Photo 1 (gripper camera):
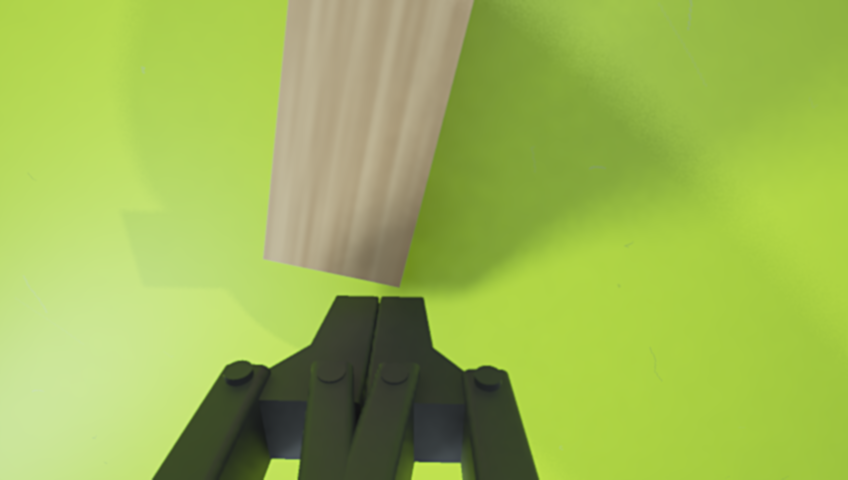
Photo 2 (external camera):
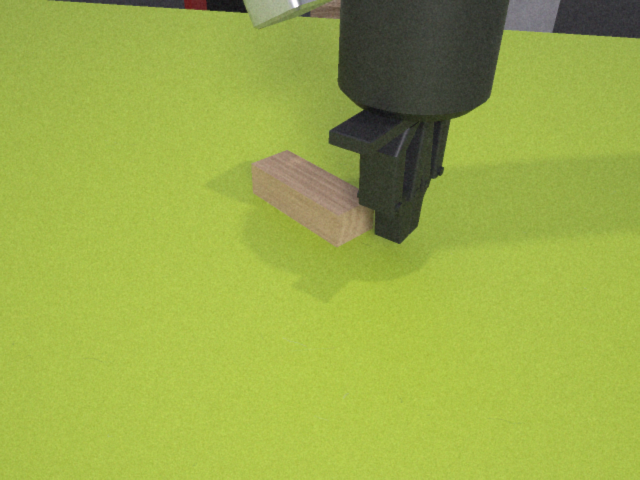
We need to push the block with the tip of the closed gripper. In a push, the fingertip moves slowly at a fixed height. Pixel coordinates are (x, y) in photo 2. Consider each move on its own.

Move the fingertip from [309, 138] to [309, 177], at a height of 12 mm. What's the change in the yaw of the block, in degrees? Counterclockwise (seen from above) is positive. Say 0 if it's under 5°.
19

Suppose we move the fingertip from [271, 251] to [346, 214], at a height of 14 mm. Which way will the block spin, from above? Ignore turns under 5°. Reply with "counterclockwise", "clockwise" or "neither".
counterclockwise

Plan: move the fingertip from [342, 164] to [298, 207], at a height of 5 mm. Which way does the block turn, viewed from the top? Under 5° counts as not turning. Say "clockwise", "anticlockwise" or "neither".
anticlockwise

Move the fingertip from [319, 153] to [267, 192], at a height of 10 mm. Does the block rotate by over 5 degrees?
Yes

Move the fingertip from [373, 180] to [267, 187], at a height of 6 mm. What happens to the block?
It slides, and turns counterclockwise by about 30° (seen from above).

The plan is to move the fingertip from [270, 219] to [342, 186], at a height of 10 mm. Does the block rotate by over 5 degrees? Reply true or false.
true
